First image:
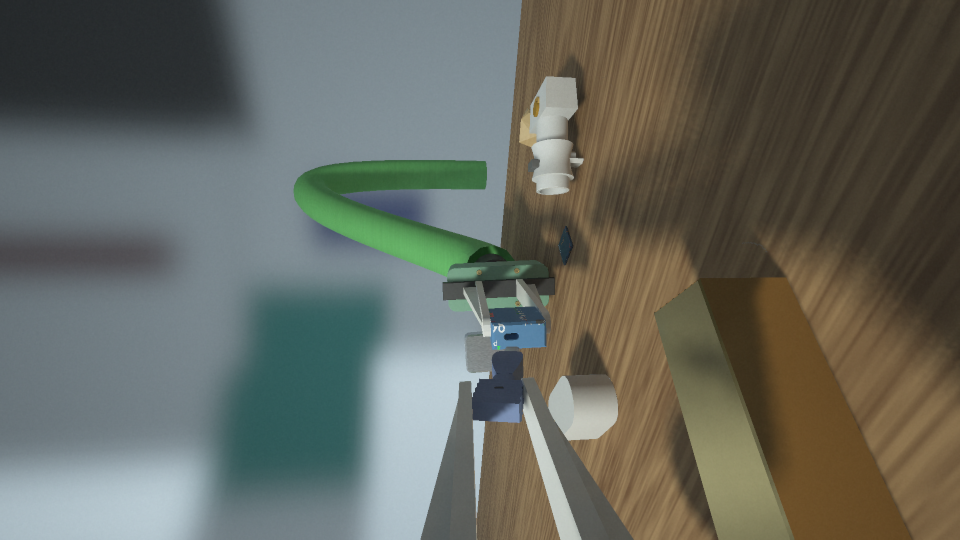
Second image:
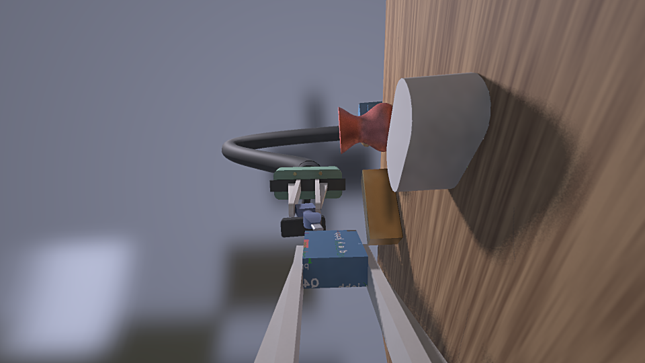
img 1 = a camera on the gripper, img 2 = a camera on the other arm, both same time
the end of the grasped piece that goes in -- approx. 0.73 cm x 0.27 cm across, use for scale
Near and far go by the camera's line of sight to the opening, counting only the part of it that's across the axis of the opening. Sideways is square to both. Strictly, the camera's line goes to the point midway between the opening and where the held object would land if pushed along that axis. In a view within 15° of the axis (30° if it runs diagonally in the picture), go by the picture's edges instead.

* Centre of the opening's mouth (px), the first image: [511, 336]
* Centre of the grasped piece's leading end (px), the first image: [512, 349]
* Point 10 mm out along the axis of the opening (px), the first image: [513, 342]
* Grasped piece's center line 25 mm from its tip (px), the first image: [507, 368]
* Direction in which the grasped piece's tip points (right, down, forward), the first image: [0.17, -0.13, 0.98]
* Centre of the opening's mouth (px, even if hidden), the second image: [323, 241]
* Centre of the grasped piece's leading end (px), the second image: [318, 229]
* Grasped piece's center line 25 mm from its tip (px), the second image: [311, 219]
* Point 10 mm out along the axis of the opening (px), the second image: [322, 235]
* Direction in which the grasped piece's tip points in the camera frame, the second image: [0.24, 0.16, -0.96]
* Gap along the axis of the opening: 25 mm
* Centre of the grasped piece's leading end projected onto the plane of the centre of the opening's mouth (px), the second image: [319, 243]
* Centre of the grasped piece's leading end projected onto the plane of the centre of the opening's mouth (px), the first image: [507, 334]

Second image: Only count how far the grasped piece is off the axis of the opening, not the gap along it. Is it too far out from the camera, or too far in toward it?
Too far out from the camera, 1 mm.

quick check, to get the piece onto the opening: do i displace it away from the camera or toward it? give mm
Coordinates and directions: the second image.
toward the camera, 1 mm

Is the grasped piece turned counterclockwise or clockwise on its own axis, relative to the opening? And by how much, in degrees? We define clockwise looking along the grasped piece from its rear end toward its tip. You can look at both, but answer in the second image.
0°

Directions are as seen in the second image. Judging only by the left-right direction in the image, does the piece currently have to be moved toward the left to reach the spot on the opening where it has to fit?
No

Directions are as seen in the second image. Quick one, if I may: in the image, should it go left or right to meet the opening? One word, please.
right

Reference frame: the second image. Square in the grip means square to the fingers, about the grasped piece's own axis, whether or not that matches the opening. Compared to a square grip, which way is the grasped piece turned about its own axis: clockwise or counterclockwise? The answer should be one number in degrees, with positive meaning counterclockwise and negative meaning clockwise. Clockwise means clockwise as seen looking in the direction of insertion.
0

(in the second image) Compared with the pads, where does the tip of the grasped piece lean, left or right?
Right

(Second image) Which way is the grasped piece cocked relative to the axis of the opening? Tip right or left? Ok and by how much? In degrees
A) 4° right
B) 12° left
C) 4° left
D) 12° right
D

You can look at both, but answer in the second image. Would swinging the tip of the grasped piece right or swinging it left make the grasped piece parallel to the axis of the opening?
Left
